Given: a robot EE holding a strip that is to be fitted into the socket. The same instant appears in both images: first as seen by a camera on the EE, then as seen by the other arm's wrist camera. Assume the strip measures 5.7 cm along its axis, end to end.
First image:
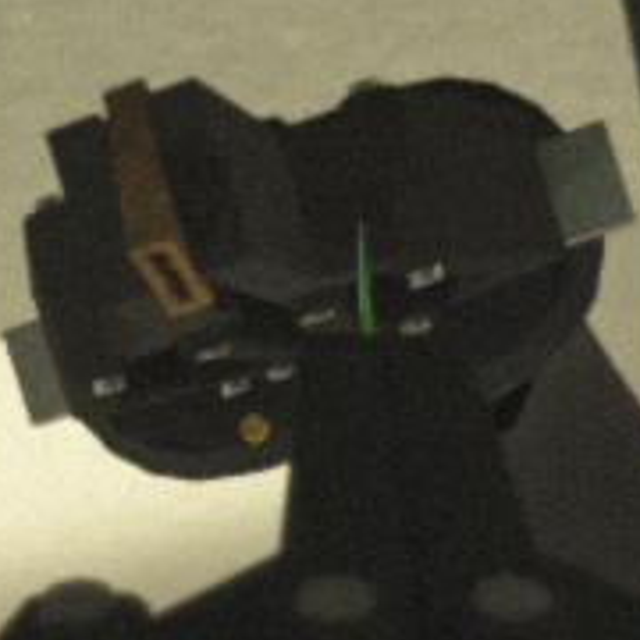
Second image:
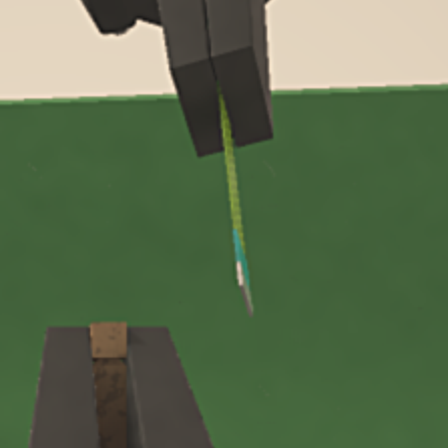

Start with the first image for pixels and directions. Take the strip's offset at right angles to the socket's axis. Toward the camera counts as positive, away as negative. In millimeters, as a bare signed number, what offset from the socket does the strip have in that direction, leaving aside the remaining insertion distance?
1
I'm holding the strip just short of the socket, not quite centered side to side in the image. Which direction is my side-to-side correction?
Leftward.
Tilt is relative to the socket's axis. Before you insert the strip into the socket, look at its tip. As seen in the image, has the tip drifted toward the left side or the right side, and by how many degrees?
The right side, 5 degrees
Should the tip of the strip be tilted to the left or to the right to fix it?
The tip should be tilted to the left.
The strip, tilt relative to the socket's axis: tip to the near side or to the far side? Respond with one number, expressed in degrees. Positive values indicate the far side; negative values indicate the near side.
+30
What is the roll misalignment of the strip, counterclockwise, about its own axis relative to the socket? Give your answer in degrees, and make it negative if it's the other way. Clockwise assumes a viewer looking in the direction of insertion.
-21
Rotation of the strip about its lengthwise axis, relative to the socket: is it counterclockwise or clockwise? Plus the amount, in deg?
Clockwise, 21°
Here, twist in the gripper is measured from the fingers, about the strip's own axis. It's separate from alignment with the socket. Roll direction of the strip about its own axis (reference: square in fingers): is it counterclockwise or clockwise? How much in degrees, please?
0°
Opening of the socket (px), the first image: (172, 279)
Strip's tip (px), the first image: (361, 257)
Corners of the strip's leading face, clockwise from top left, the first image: (360, 221), (364, 221), (363, 293), (358, 293)
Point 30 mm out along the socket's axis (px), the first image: (215, 520)
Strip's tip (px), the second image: (246, 300)
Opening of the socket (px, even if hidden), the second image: (106, 325)
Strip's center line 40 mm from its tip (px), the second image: (223, 103)
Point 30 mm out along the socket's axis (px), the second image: (106, 119)
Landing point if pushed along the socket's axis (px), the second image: (246, 324)
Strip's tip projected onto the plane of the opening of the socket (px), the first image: (355, 233)
